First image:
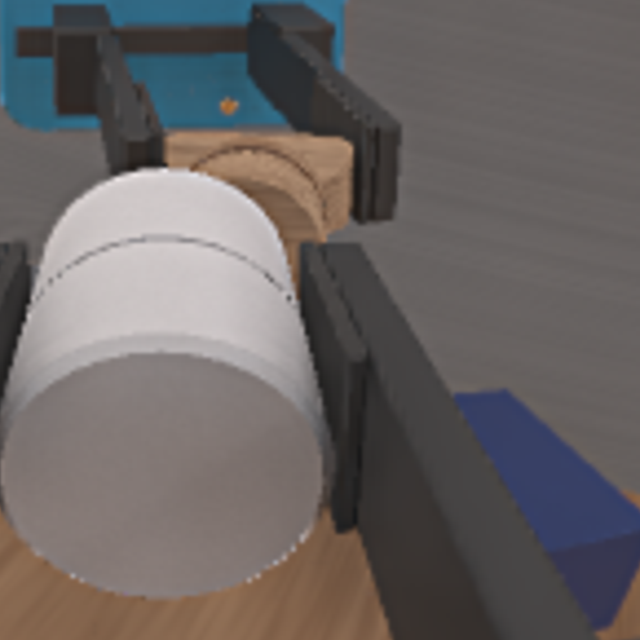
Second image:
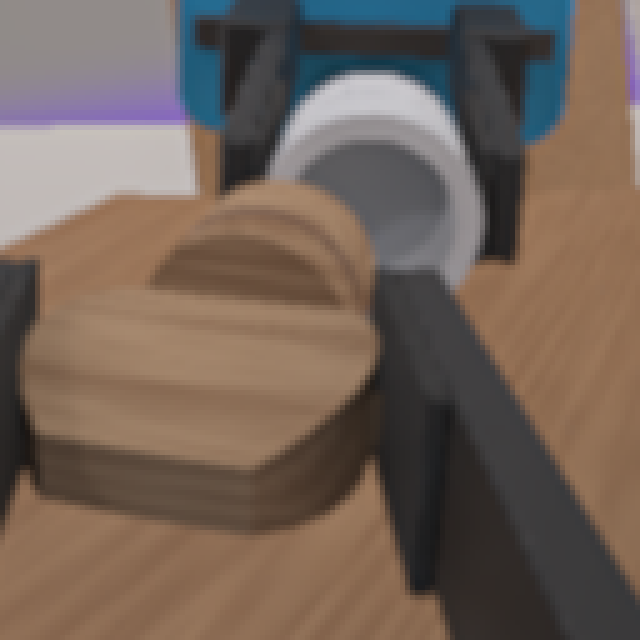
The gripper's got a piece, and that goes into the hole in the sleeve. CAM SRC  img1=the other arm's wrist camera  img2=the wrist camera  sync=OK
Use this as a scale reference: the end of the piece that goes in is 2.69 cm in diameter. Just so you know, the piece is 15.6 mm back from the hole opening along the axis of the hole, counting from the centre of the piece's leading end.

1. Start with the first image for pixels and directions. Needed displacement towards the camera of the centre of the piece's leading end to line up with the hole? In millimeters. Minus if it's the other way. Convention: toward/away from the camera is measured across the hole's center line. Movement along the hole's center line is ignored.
3.7
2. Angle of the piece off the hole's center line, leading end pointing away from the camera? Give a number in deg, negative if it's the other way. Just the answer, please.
-4
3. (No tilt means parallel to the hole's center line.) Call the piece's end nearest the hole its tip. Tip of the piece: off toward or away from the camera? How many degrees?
Toward, 4°
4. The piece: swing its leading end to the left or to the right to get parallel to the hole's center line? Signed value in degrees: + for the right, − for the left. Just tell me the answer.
7
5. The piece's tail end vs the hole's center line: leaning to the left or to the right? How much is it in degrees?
Right, 7 degrees
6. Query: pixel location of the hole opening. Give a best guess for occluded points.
[164, 283]
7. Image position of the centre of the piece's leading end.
[241, 255]
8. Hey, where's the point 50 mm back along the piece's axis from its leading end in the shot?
[257, 168]
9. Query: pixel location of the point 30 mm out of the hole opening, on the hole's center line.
[165, 205]
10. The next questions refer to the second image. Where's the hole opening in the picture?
[369, 223]
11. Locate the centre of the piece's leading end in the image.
[284, 266]
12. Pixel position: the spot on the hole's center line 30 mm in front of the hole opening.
[368, 282]
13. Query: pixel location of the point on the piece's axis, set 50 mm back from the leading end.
[182, 425]
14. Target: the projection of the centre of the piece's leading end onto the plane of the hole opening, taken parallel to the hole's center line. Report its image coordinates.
[292, 237]
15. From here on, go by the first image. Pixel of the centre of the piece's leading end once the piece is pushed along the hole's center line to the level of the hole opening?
[248, 300]
